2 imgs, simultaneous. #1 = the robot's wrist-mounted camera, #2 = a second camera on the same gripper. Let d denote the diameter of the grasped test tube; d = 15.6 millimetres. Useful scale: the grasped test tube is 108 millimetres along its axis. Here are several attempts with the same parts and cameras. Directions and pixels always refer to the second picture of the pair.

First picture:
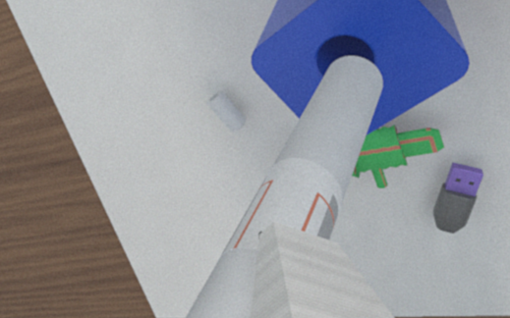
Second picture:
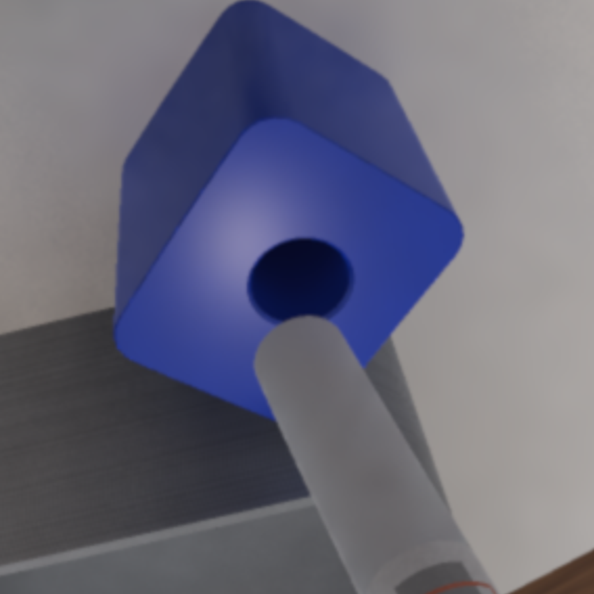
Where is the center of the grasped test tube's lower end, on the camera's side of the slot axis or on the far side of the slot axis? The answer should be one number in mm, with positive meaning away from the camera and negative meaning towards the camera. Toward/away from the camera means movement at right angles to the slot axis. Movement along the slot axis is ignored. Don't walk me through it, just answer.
2
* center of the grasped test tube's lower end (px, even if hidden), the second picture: (298, 353)
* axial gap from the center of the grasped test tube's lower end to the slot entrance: 16 mm

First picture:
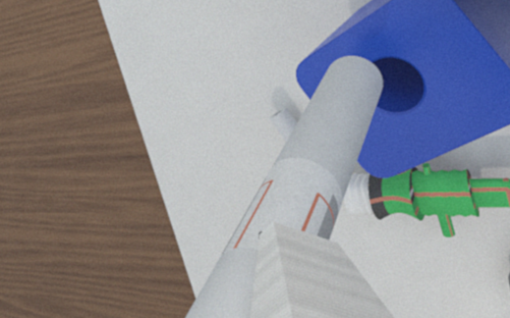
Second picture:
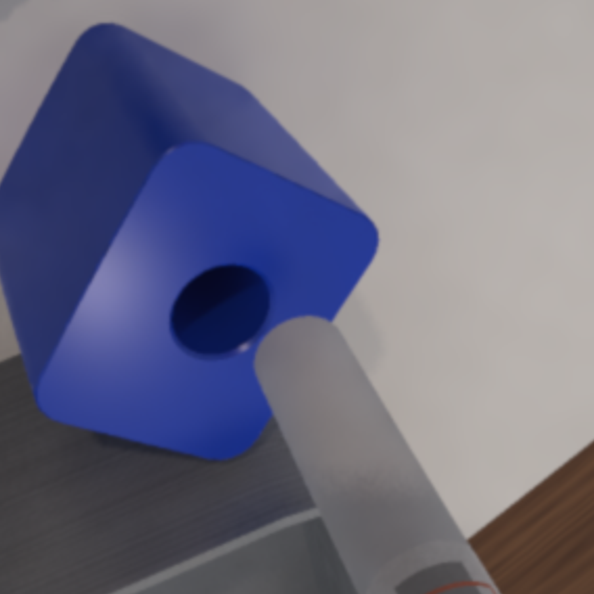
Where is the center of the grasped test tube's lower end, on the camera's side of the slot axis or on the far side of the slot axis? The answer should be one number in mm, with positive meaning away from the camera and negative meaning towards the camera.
7
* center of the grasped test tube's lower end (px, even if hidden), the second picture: (298, 353)
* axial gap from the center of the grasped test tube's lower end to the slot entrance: 12 mm

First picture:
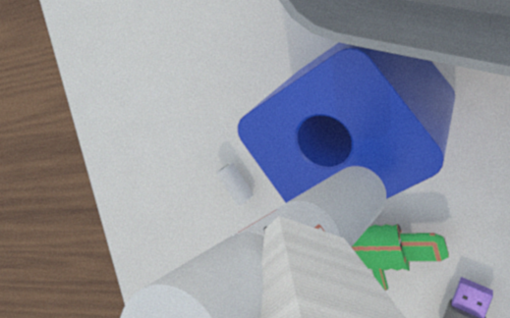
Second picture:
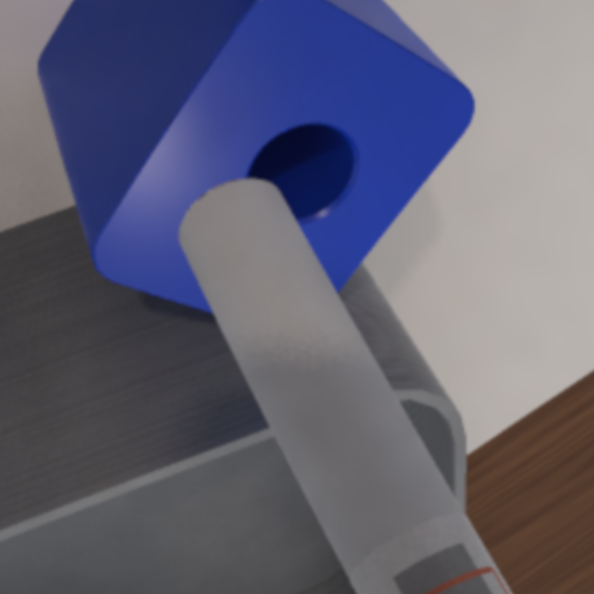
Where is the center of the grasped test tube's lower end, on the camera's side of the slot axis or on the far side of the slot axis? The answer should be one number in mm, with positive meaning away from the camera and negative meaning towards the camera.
-11
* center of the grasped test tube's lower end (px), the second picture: (228, 214)
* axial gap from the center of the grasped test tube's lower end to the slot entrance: 12 mm

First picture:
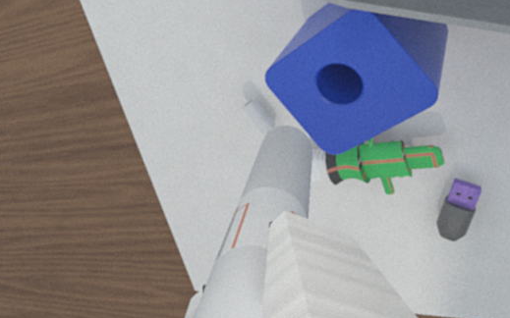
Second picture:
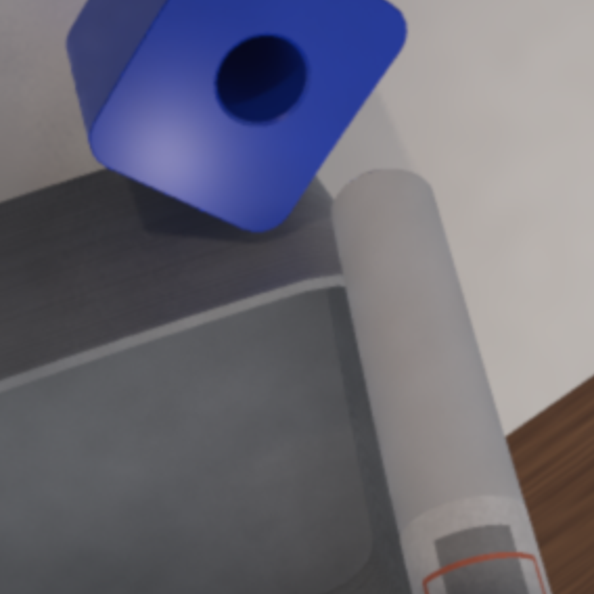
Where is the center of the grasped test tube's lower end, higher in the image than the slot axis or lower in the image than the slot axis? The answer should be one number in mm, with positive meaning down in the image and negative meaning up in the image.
2
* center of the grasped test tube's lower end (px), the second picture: (381, 202)
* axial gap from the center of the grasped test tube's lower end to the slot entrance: 53 mm
